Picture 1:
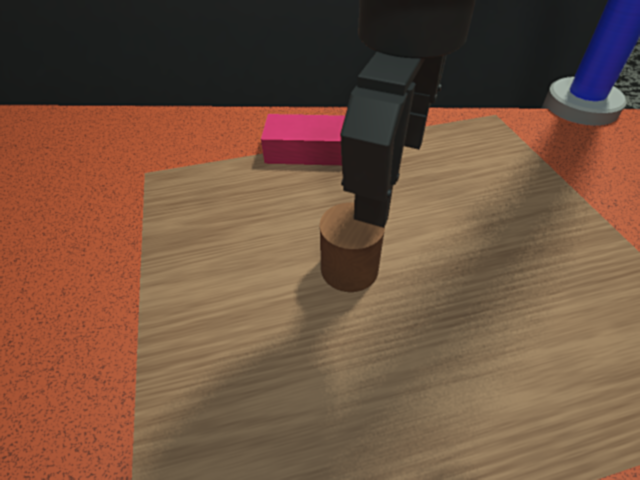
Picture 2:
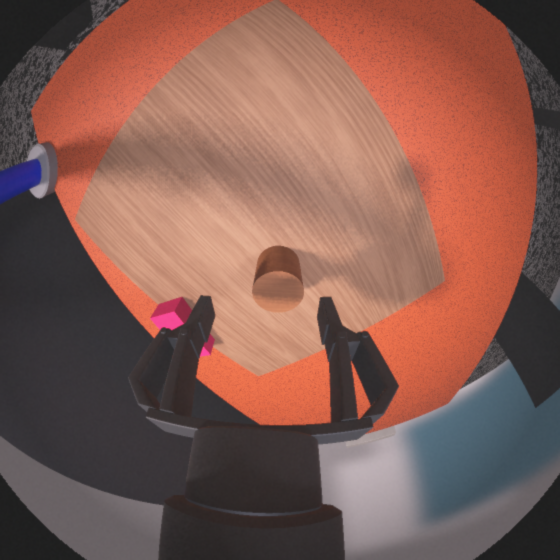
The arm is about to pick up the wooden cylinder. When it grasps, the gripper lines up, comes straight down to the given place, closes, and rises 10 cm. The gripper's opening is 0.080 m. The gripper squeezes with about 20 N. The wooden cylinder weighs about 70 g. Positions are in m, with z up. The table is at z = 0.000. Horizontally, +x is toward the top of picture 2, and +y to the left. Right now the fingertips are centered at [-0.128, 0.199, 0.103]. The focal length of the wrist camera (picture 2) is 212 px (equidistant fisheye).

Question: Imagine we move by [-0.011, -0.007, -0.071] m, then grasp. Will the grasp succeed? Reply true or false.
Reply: true
